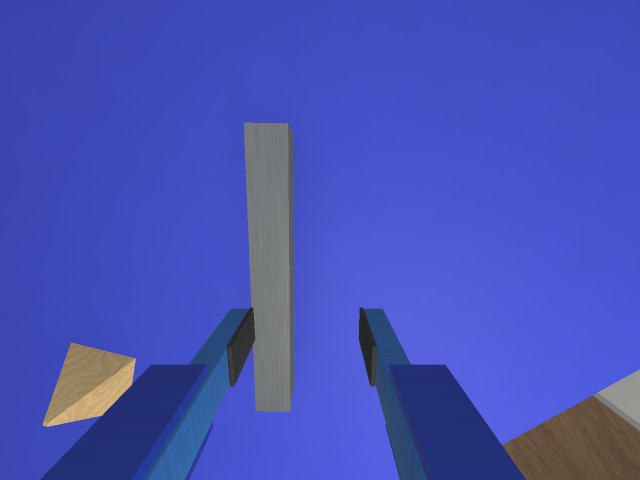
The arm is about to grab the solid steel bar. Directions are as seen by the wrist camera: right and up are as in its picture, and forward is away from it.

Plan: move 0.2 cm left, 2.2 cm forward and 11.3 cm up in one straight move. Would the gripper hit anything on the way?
Yes

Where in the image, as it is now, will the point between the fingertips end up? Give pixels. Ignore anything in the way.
[305, 158]

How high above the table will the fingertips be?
1.1 cm

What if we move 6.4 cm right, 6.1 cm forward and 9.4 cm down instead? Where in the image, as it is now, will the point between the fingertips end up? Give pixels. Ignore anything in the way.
[382, 406]

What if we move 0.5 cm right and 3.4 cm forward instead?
[315, 308]

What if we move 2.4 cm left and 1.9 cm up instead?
[269, 294]
